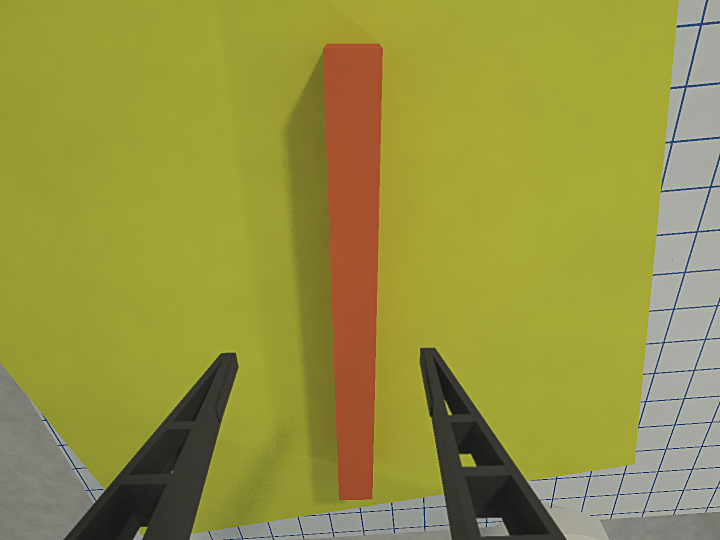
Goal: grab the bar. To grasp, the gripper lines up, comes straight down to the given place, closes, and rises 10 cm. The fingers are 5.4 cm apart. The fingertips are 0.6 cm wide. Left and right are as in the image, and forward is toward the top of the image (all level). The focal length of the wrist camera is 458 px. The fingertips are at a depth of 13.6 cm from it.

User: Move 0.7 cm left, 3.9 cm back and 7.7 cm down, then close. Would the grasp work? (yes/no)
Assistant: yes

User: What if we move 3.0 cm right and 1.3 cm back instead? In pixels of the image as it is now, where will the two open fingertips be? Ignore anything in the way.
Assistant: (338, 391) and (511, 386)

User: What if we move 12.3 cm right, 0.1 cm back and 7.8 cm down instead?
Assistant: (552, 243) and (672, 240)

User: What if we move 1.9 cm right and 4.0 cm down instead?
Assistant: (311, 289) and (456, 285)

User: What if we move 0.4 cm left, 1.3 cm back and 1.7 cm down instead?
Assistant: (240, 355) and (398, 351)
